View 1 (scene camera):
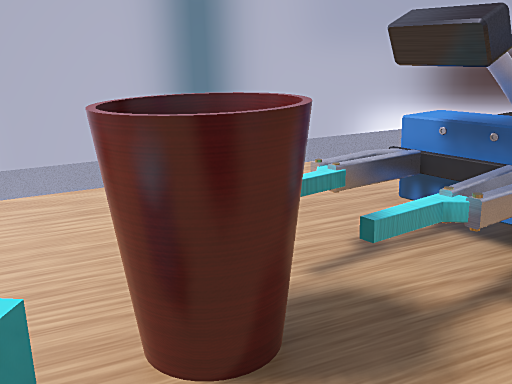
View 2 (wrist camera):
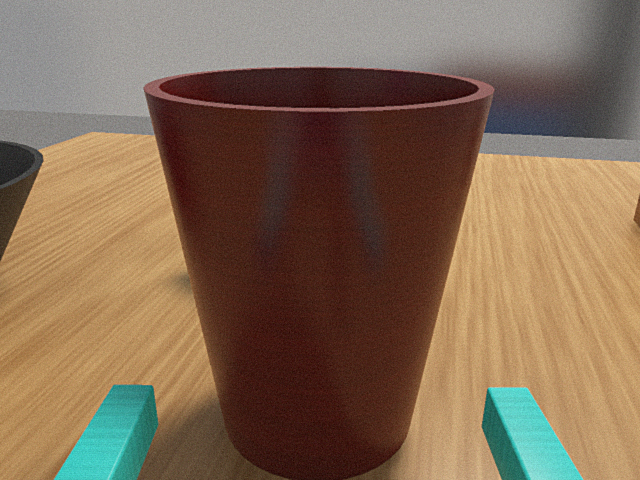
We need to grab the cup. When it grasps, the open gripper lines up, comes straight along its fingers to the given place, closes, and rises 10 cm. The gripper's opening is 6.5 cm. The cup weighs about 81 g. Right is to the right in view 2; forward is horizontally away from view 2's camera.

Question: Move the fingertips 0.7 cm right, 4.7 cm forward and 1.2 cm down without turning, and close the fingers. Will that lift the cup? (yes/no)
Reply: no
